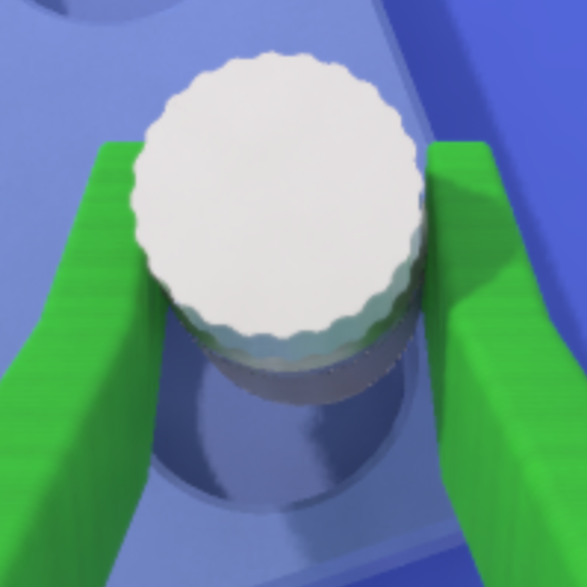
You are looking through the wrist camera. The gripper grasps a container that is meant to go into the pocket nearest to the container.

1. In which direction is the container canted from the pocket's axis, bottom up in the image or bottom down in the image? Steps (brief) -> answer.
Bottom at [305, 290]
30 mm back along its center line: [285, 222]
If it were straight, that would be at [304, 191]
The difference has a component of 30.6 px down in the image
At about 12.15 px/mm, that's 30.6 / 12.15 = 2.5 mm
Its back end leans asin(2.5 / 30) = 5° that way, so its bottom points up in the image
Final answer: up
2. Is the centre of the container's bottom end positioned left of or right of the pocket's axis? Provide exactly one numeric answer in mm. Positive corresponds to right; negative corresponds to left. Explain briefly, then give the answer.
Bottom at [305, 290], pocket at [264, 356]
Gap along the axis ≈ 3.4 mm
Pushed straight in, it lands at [305, 299]
Its miss has a component of 41.2 px right
Scale that way ≈ 10.38 px/mm
Offset = 41.2 / 10.38 = 4.0 mm
Final answer: 4.0
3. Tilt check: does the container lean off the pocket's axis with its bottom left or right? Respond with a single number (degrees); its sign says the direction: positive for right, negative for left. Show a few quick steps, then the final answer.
Bottom at [305, 290]
30 mm back along its center line: [285, 222]
If it were straight, that would be at [304, 191]
The difference has a component of 19.3 px left
At about 12.72 px/mm, that's 19.3 / 12.72 = 1.5 mm
Its back end leans asin(1.5 / 30) = 3° that way, so its bottom points right
Final answer: 3
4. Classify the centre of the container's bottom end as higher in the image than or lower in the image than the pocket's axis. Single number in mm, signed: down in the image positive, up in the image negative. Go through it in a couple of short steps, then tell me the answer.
Bottom at [305, 290], pocket at [264, 356]
Gap along the axis ≈ 3.4 mm
Pushed straight in, it lands at [305, 299]
Its miss has a component of 56.9 px up in the image
Scale that way ≈ 10.18 px/mm
Offset = 56.9 / 10.18 = 5.6 mm
Final answer: -5.6
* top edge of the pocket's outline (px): [265, 218]
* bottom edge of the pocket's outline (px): [263, 503]
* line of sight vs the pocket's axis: 13°
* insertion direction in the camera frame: [0.01, 0.37, 0.93]
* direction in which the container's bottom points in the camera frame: [0.06, 0.29, 0.96]
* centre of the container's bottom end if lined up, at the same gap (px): [263, 348]
